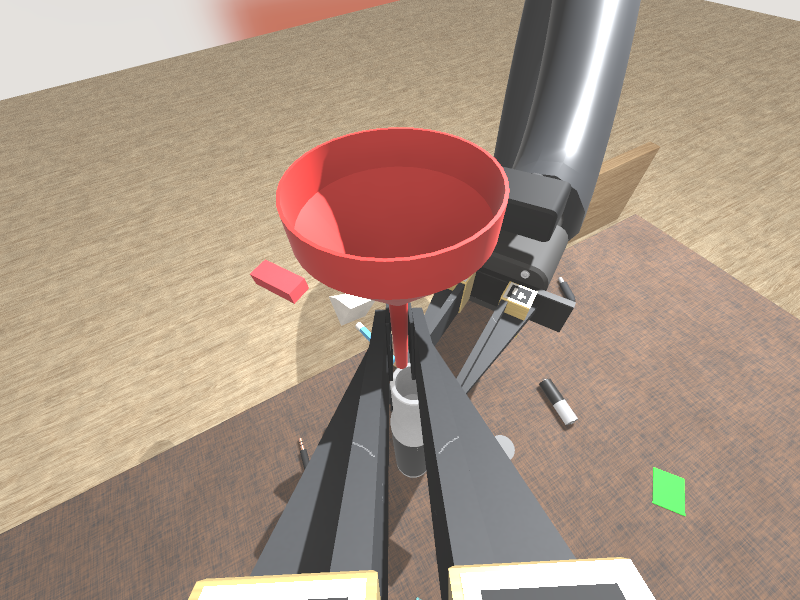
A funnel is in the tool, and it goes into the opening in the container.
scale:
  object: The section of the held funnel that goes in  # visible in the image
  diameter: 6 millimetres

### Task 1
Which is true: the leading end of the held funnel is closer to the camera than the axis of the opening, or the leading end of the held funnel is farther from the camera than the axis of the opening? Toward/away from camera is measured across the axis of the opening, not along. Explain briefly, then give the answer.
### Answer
Tip at (401, 363), opening at (413, 382)
Gap along the axis ≈ 6.6 mm
Pushed straight in, it lands at (402, 371)
Its miss has a component of 11.6 px farther from the camera
Scale that way ≈ 2.25 px/mm
Offset = 11.6 / 2.25 = 5.2 mm
=> farther
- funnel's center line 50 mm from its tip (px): (396, 277)
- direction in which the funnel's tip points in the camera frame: [0.04, 0.61, 0.79]
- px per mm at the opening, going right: 2.5
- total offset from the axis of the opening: 6.8 mm
